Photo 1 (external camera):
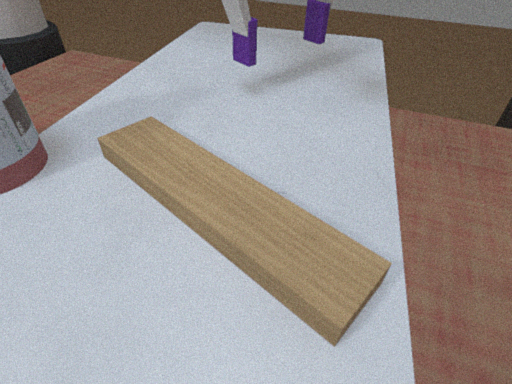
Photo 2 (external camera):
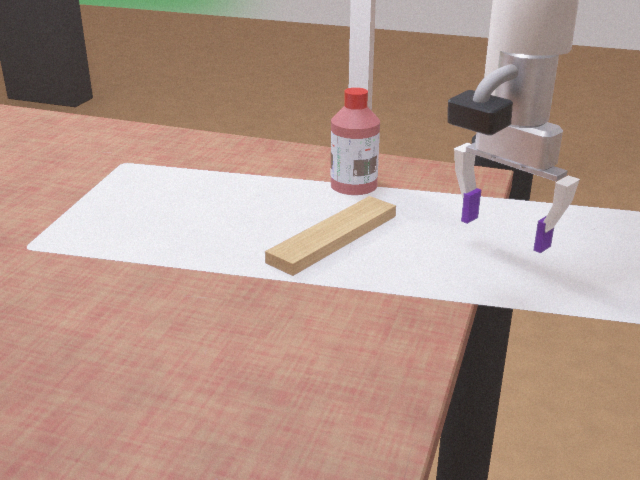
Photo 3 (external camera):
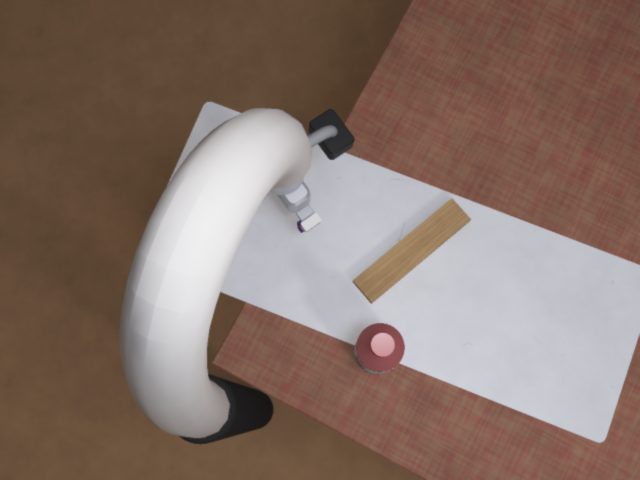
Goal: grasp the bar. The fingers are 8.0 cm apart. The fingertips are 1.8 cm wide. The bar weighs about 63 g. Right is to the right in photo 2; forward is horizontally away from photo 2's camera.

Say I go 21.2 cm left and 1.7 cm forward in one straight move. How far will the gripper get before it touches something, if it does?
All the way
